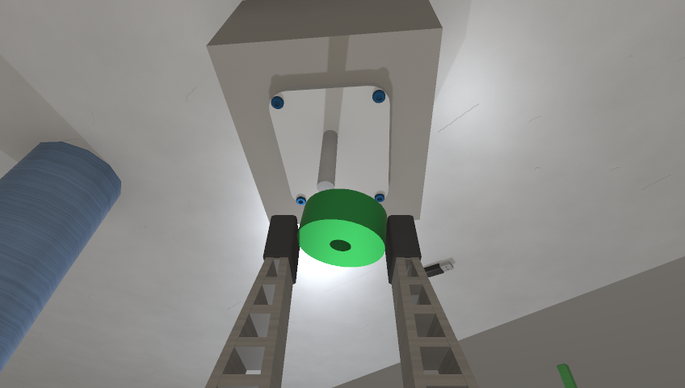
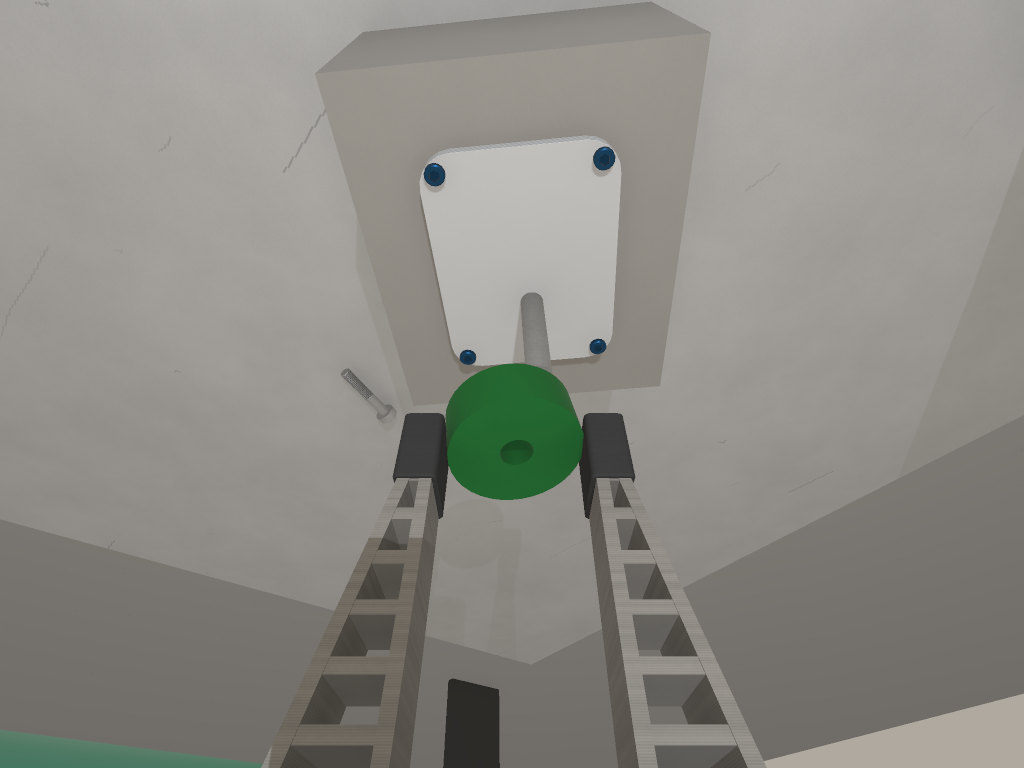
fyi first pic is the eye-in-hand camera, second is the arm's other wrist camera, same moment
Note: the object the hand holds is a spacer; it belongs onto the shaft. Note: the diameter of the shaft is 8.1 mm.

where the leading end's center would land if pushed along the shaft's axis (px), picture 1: [346, 188]
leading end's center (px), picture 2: [509, 416]
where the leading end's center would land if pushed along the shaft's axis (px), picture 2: [507, 376]
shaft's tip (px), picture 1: [325, 187]
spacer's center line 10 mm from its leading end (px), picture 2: [514, 440]
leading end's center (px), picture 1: [345, 215]
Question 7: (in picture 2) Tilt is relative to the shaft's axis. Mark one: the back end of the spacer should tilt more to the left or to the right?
left
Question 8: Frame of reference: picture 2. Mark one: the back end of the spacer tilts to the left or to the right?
right
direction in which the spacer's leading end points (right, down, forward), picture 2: [-0.14, -0.59, 0.80]
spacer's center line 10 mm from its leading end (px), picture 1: [342, 235]
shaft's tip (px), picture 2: [539, 375]
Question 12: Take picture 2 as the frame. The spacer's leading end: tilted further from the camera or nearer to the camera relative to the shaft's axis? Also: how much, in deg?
5° further
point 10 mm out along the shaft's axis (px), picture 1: [324, 203]
